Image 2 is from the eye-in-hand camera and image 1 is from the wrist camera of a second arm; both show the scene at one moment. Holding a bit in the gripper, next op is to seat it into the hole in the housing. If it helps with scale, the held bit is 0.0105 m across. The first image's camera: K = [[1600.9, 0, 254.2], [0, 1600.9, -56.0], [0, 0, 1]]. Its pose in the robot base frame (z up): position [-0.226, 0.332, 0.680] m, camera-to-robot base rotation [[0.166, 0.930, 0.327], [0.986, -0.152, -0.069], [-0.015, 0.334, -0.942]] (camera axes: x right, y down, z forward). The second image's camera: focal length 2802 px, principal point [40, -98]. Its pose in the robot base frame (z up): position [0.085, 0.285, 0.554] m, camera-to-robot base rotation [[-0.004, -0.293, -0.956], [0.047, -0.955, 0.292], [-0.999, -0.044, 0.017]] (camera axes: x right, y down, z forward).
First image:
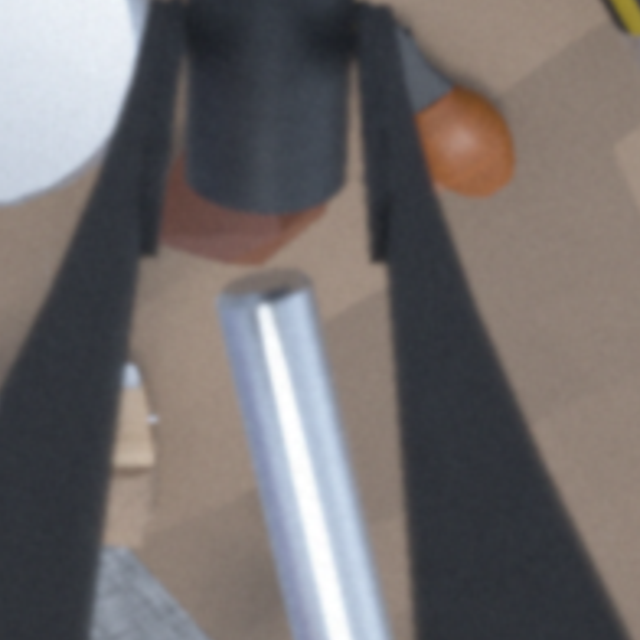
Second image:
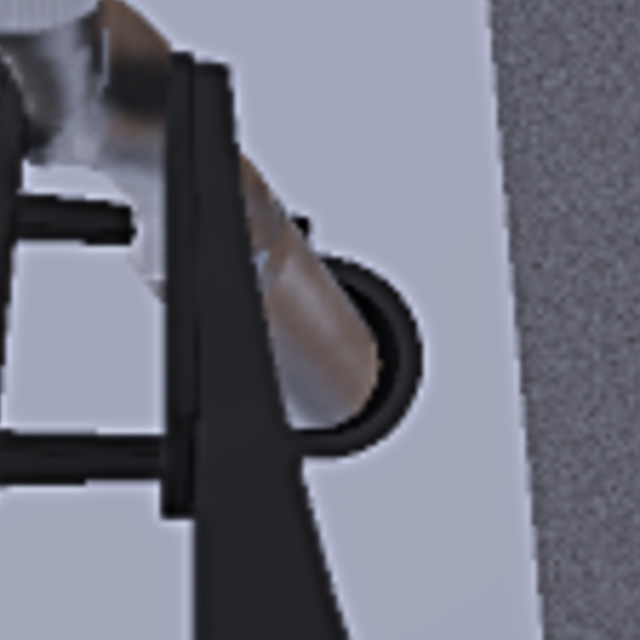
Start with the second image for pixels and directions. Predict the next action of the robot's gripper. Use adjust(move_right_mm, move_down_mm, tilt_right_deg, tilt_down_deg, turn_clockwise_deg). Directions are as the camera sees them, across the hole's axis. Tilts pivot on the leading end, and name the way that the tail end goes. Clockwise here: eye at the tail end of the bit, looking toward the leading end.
adjust(1.5, 0.0, 14, 15, 0)
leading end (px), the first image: [261, 281]
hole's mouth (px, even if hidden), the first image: [265, 177]
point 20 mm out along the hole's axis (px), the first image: [260, 344]
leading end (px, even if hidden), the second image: [315, 366]
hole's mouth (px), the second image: [322, 357]
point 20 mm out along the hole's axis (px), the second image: [344, 372]
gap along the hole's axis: 11.3 mm
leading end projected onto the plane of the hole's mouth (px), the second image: [304, 358]
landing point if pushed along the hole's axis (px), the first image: [264, 184]
